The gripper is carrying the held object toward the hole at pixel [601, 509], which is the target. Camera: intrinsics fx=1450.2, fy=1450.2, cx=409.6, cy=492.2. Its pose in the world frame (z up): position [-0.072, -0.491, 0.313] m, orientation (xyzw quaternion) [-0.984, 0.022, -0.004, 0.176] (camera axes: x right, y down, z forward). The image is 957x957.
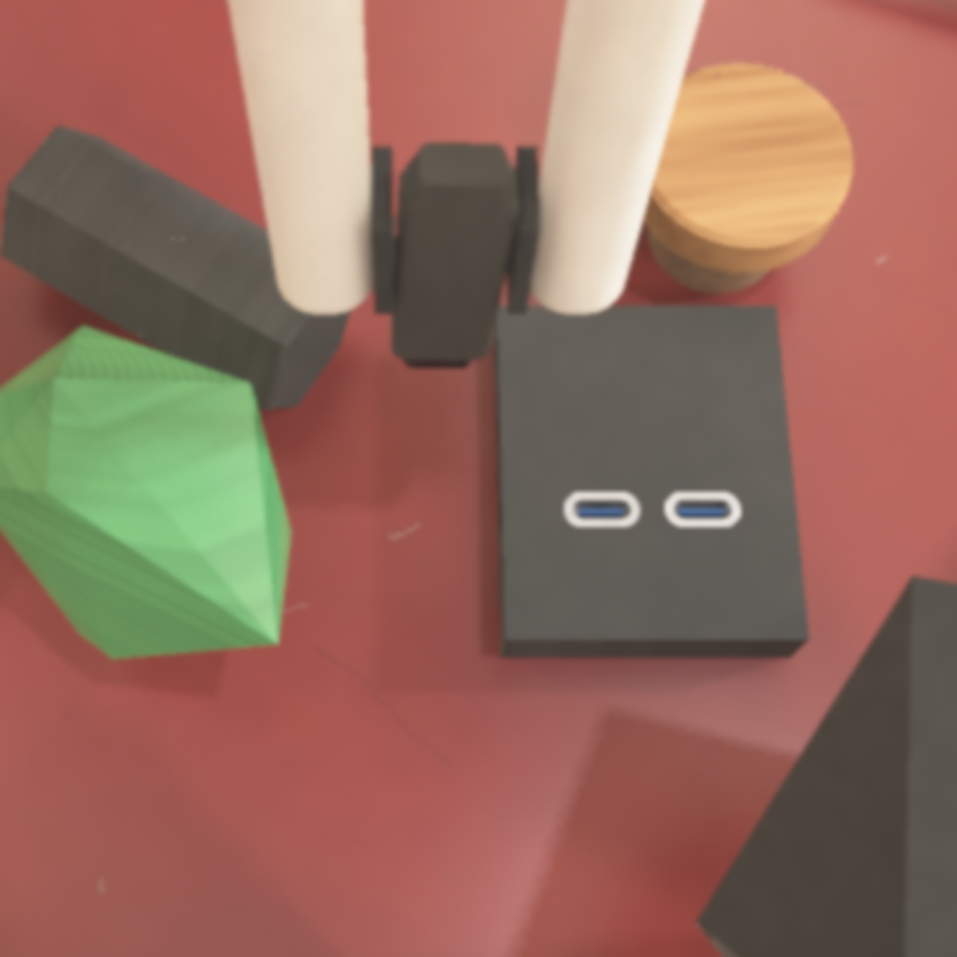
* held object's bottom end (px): (436, 360)
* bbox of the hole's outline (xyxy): [572, 499, 631, 519]
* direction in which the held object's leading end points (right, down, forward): [-0.04, 0.32, 0.95]
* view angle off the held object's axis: 24°
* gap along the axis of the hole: 47 mm
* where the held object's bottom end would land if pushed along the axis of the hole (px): (431, 492)
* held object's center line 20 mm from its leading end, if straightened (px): (439, 280)
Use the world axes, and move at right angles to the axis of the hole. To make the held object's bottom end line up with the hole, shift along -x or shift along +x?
+x
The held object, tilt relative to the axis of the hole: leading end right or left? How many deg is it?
2° left
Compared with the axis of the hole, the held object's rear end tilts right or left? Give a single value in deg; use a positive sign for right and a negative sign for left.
2
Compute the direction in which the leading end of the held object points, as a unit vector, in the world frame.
[-0.04, 0.03, -1.00]
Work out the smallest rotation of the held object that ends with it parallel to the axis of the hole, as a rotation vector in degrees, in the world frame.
[-2, -2, 0]
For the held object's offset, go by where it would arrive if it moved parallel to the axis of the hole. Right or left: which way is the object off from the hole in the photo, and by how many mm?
Left, 26 mm
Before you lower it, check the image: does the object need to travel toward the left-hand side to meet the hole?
No
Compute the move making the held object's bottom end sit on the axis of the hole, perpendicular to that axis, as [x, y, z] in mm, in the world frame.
[25.6, -3.8, 0.0]
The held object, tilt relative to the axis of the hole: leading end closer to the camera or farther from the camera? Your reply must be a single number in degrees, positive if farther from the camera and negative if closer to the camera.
1
